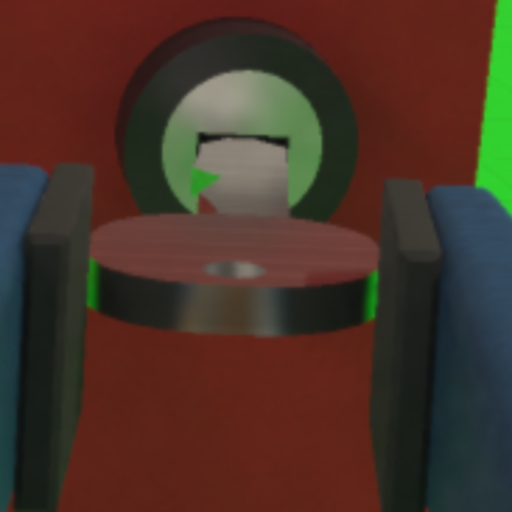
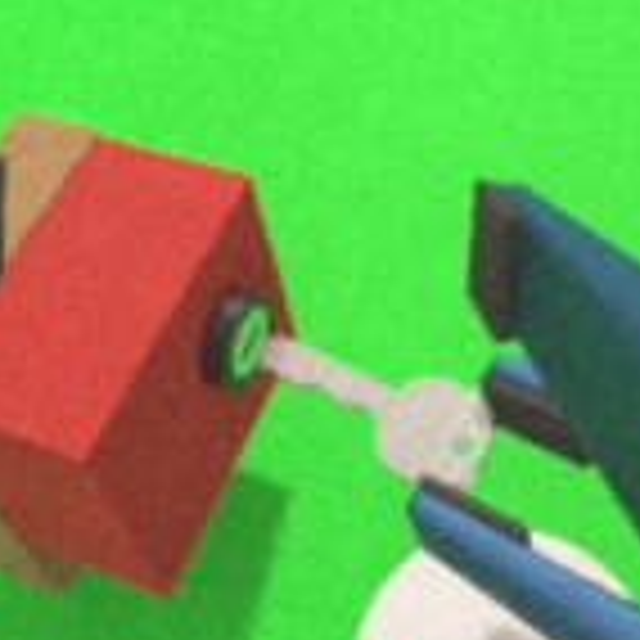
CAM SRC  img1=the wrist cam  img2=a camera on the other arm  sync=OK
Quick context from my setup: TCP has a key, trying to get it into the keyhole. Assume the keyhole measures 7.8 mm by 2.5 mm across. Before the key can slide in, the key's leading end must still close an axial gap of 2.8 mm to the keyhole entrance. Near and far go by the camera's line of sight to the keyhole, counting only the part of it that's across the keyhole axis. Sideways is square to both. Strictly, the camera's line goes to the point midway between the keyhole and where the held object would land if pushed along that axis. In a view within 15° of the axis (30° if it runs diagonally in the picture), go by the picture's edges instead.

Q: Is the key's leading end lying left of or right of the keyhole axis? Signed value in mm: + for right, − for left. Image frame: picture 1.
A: -0.3

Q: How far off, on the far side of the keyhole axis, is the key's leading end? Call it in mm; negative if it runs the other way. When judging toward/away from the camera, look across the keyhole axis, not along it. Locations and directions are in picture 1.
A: -0.8

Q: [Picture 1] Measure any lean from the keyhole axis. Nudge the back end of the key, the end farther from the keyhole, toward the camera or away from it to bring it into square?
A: Away from it

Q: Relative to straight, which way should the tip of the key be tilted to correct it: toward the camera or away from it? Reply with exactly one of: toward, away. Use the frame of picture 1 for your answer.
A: toward

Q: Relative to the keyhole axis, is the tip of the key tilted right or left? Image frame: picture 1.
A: right

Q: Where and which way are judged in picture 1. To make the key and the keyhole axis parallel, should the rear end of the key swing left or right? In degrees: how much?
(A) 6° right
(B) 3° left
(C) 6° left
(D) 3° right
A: A
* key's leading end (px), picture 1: (240, 151)
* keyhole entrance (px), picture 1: (242, 149)
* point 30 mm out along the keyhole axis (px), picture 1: (309, 265)
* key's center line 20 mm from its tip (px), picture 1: (237, 206)
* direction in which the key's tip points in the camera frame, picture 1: [-0.08, -0.12, 0.99]
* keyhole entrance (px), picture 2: (250, 342)
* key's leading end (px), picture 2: (260, 348)
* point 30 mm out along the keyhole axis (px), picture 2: (393, 388)
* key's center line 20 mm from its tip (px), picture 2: (346, 390)
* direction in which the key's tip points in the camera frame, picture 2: [-0.82, -0.27, 0.50]
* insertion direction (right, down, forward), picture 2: [-0.92, -0.20, 0.35]
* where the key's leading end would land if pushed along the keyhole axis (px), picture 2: (248, 344)
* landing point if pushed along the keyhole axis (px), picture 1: (235, 142)
